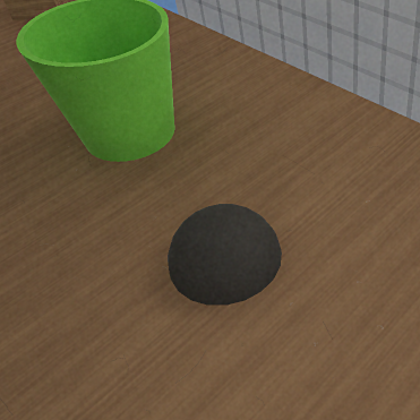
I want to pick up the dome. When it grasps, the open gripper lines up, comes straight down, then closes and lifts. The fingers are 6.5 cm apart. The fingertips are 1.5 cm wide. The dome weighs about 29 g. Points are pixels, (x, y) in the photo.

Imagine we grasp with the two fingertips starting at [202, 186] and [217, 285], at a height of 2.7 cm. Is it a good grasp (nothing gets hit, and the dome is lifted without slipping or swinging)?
No
